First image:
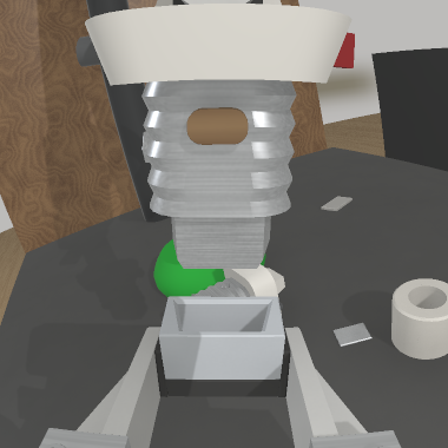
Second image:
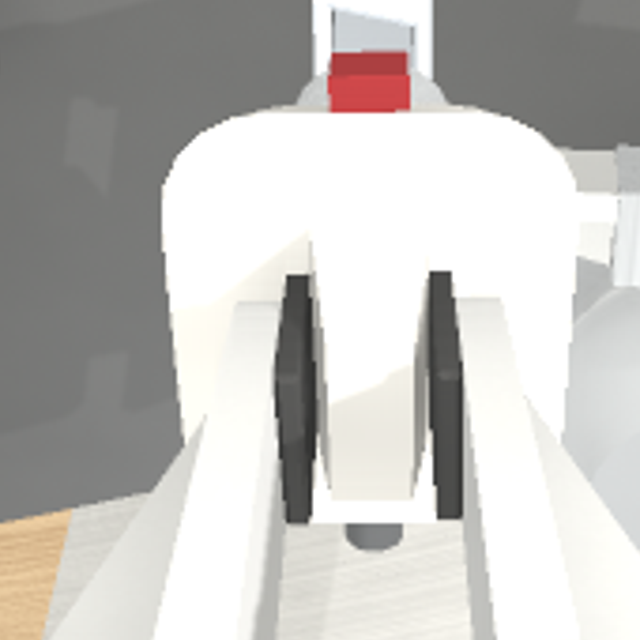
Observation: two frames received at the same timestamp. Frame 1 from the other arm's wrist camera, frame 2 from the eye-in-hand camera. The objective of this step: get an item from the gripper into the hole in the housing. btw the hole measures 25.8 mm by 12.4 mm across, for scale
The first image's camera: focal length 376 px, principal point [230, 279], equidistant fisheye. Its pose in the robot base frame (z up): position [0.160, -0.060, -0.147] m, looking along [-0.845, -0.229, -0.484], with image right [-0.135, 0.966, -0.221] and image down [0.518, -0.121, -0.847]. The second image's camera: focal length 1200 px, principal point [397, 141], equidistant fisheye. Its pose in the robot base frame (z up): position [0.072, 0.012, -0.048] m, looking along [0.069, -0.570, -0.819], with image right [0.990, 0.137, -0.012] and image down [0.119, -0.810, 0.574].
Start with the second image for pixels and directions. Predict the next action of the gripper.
It's lined up and straight, so slide it straight in.
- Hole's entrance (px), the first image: [222, 314]
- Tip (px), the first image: [220, 258]
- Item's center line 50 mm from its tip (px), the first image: [219, 40]
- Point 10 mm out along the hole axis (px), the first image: [221, 282]
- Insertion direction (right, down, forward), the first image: [0.00, 0.85, 0.52]
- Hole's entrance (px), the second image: [372, 91]
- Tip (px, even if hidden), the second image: [372, 133]
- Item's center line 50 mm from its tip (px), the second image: [371, 316]
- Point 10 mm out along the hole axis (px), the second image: [372, 114]
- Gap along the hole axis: 16.9 mm
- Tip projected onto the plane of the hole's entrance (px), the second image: [372, 92]
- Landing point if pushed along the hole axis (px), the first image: [221, 314]
